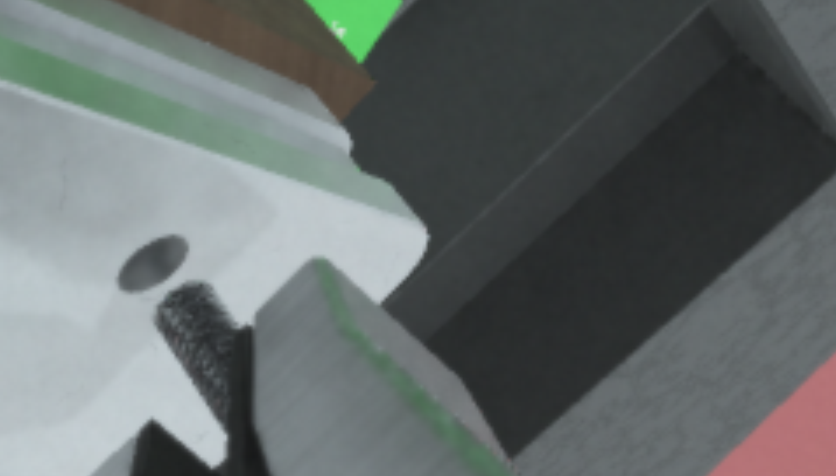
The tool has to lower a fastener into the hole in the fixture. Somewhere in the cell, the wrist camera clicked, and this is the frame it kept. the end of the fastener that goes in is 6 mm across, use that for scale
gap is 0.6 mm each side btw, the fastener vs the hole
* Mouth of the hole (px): (153, 264)
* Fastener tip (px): (181, 302)
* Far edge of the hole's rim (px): (164, 280)
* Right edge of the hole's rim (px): (186, 240)
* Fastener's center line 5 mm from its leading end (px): (211, 347)
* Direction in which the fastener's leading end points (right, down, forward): [-0.51, -0.73, 0.45]
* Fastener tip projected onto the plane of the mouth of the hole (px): (145, 251)
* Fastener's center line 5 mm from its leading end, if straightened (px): (212, 346)
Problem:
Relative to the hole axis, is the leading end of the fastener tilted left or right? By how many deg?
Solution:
2° right
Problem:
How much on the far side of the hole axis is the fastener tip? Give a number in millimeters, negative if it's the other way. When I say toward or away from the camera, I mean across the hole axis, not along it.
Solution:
-2.6
